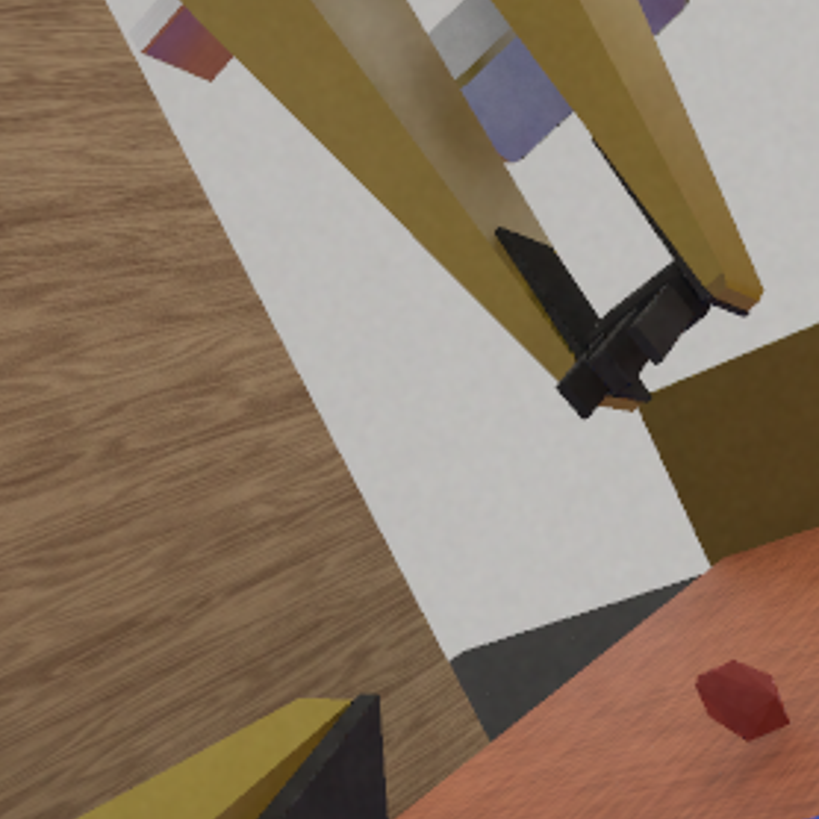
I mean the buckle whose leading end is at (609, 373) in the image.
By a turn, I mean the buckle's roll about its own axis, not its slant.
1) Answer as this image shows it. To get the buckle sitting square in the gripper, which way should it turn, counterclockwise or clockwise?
counterclockwise
